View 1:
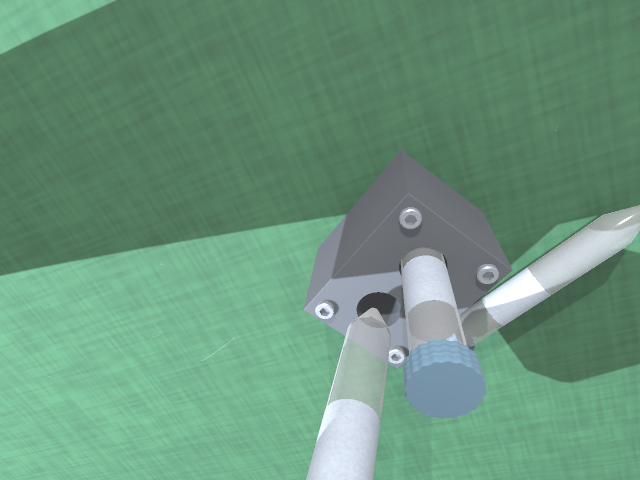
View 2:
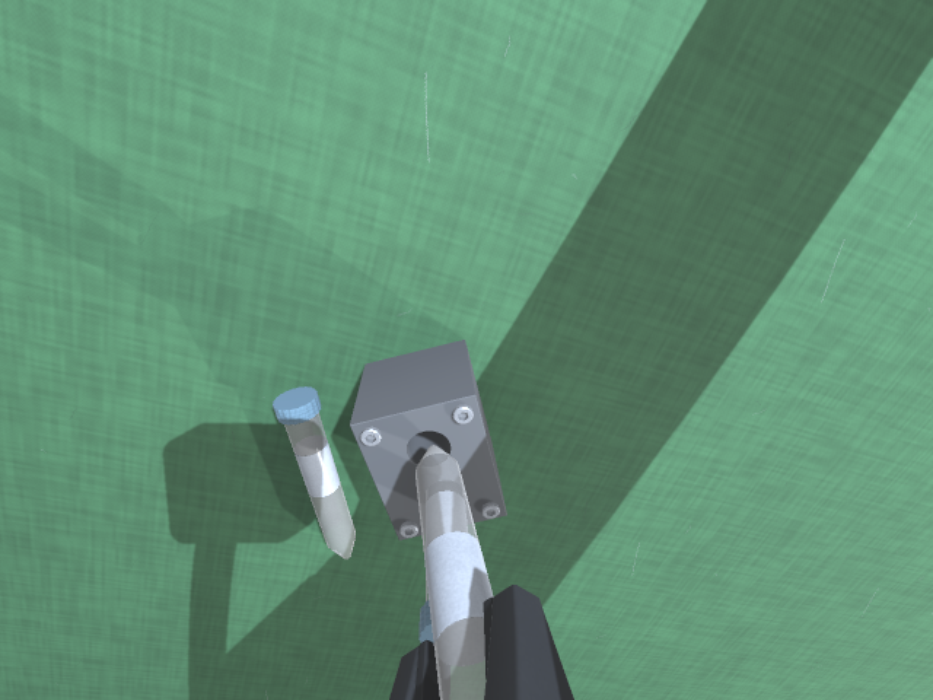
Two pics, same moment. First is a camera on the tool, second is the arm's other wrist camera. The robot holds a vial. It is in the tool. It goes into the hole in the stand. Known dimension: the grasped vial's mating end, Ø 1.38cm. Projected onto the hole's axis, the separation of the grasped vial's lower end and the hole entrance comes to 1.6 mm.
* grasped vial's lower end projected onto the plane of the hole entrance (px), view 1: (373, 309)
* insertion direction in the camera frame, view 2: [-0.08, -0.44, 0.90]
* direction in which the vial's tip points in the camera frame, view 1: [0.21, -0.45, 0.87]
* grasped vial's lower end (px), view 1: (373, 311)
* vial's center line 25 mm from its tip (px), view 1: (363, 363)
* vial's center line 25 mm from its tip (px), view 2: (442, 499)
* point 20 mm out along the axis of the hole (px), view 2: (429, 491)
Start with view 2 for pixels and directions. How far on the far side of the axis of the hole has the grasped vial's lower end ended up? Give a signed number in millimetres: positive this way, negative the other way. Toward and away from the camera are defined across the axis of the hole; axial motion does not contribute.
-1.1
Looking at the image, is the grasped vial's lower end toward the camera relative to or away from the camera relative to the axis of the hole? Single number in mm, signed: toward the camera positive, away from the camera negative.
+1.1
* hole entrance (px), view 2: (428, 449)
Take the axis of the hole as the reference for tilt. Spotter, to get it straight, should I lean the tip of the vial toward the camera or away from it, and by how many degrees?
Toward the camera, 4°
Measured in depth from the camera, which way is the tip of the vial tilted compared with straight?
Away from the camera
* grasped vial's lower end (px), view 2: (433, 449)
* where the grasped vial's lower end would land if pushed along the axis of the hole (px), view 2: (433, 446)
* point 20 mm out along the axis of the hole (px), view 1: (379, 351)
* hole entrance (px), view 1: (378, 310)
